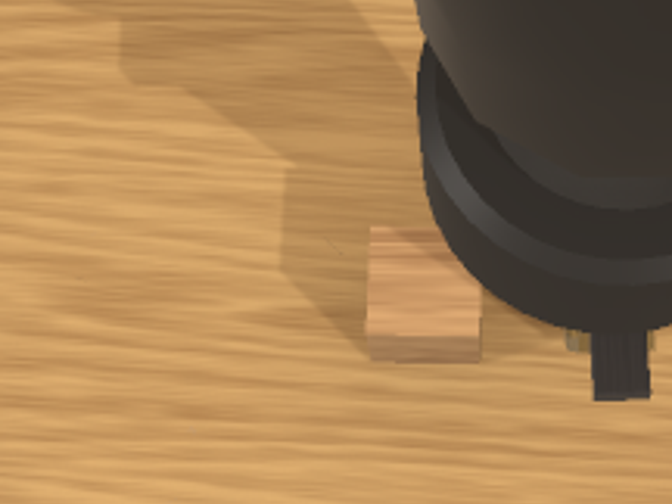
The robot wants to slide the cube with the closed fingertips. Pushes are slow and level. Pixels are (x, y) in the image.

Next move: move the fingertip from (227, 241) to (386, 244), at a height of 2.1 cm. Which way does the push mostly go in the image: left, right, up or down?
right

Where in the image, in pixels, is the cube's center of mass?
(425, 296)

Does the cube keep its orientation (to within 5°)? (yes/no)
no
